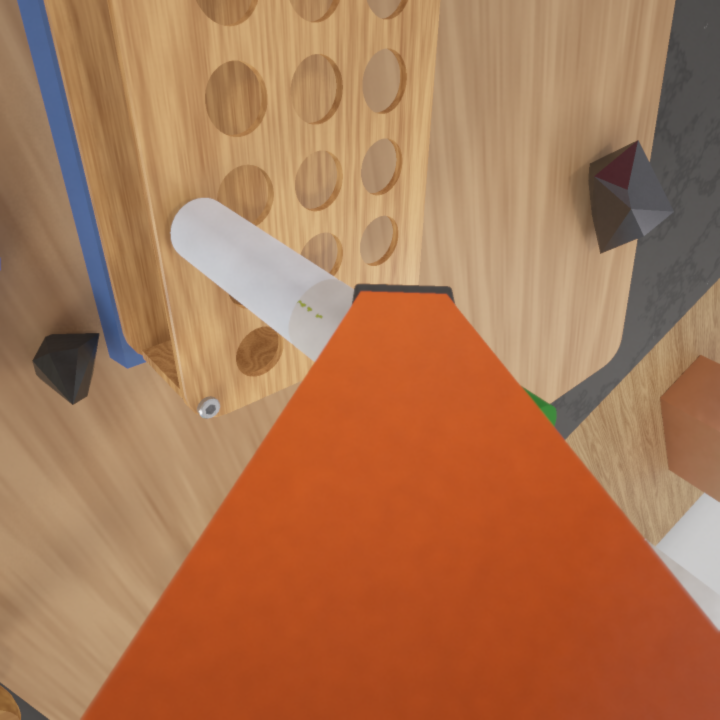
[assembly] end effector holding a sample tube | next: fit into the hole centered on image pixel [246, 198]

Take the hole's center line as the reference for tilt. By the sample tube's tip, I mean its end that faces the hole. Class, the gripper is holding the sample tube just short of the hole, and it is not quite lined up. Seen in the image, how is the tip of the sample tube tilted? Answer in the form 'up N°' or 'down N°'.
up 3.1°
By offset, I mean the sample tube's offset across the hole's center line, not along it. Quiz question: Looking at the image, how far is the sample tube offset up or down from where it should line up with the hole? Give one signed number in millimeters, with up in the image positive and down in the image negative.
-11.0 mm
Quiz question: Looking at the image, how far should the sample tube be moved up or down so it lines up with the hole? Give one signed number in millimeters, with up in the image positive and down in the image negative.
+11.0 mm
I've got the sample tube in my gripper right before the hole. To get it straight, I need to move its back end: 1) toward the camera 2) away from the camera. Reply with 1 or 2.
1
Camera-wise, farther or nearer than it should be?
Nearer
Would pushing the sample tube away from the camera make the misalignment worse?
No
